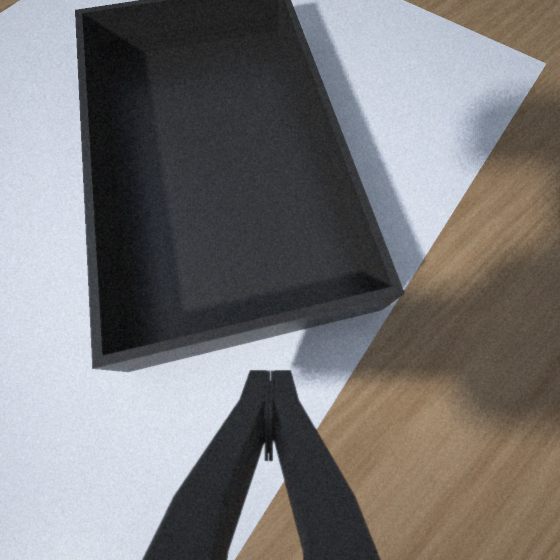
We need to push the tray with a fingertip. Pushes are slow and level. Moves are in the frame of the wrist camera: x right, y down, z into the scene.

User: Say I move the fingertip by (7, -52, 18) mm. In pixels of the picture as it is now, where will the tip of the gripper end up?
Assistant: (288, 257)

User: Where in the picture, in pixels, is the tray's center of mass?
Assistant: (218, 156)

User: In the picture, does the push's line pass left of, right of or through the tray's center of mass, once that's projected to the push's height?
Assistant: Right of it

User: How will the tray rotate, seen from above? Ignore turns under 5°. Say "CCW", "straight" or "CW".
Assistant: CCW
